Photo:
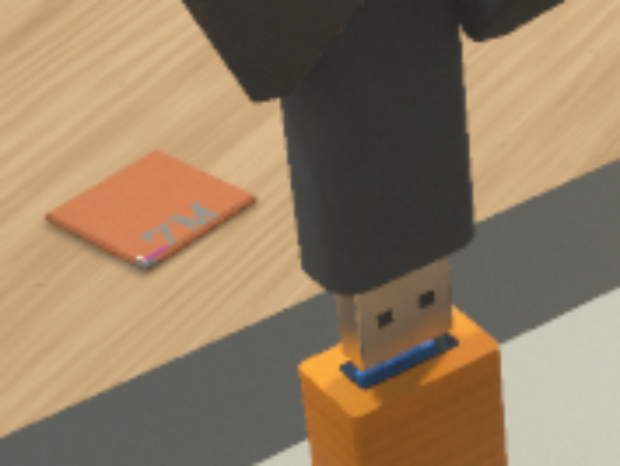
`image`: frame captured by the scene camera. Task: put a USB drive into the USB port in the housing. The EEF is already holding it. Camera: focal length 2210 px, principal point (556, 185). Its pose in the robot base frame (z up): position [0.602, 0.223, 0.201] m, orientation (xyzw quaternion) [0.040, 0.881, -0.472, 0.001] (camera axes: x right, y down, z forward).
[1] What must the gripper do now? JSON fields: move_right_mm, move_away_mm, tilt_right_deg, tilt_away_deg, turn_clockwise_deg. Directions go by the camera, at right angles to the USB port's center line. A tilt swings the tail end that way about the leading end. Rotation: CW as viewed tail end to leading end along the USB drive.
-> {"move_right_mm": 0.0, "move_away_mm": 0.0, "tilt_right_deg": 0, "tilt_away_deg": 0, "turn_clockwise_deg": 0}
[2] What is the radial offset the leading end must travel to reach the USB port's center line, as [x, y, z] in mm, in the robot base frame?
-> [0.0, 0.0, 0.0]
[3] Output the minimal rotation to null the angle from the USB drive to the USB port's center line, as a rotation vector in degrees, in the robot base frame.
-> [0, 0, 0]
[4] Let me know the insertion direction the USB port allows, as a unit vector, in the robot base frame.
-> [0.00, 0.00, -1.00]
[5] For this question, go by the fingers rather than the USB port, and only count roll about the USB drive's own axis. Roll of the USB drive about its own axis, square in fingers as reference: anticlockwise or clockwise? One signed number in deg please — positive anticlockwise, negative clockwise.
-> +10.8
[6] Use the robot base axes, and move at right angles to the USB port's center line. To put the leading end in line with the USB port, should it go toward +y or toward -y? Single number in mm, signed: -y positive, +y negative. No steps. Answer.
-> 0
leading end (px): (398, 341)
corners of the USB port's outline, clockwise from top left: (339, 367), (433, 323), (458, 343), (364, 389)
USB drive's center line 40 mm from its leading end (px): (365, 19)
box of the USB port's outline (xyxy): [339, 323, 458, 389]
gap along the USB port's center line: 2 mm
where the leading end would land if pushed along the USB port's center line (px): (399, 355)
